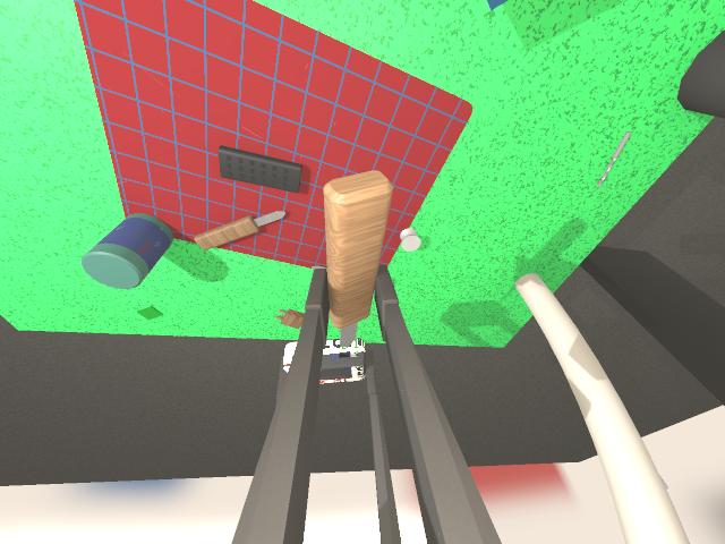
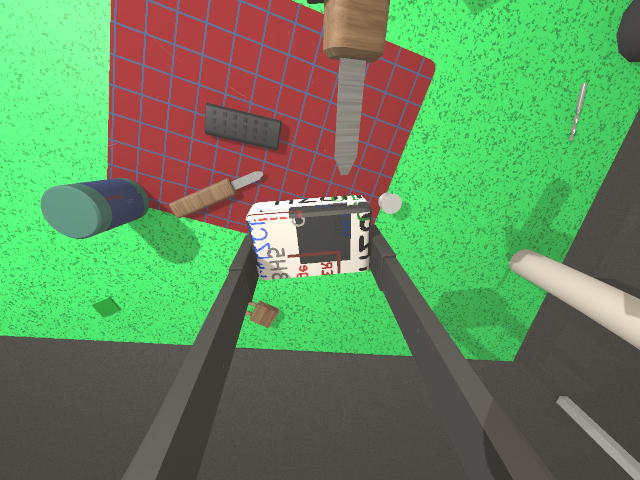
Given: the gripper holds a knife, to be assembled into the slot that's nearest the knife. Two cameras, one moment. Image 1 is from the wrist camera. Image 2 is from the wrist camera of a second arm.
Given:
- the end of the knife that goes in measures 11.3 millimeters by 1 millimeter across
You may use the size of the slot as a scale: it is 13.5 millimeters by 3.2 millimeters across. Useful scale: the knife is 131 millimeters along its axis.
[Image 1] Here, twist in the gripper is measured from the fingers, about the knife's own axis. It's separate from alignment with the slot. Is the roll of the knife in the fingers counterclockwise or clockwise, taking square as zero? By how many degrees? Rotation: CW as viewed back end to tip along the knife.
Counterclockwise, 24 degrees

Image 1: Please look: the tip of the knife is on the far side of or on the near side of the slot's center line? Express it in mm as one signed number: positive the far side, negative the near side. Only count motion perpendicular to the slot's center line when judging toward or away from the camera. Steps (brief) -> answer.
Image 1: tip at (347, 346), slot at (348, 354)
Image 2: tip at (344, 174), slot at (344, 203)
Let g be the gap along the axis, d the offset away from image 1's camera, and s the offset to the right in image 1
s ≈ 0.0 mm
In image 1 it looks 5.5 mm out along the axis: 0.37 g + 0.93 d = 5.5
In image 2 it looks 13.4 mm out along the axis: 0.93 g + 0.35 d + 0.09 s = 13.4
Solving: g = 14.3 mm, d = 0.2 mm
=> 0.2

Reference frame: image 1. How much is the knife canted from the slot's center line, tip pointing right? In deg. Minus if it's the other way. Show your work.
Tip at (347, 346)
50 mm back along its center line: (350, 309)
If it were straight, that would be at (342, 310)
The difference has a component of 7.3 px right
At about 1.81 px/mm, that's 7.3 / 1.81 = 4.0 mm
Its back end leans asin(4.0 / 50) = 5° that way, so its tip points left
=> -5

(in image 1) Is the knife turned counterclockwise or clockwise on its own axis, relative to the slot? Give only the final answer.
Counterclockwise
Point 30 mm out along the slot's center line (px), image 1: (346, 337)
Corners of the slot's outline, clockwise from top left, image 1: (339, 352), (357, 351), (357, 355), (339, 357)
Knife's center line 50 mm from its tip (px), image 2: (354, 35)
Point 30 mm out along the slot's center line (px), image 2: (344, 138)
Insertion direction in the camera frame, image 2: [0.06, 0.87, 0.49]
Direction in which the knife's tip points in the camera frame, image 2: [-0.02, 0.87, 0.49]
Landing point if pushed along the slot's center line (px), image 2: (344, 203)
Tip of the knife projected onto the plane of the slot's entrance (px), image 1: (348, 353)
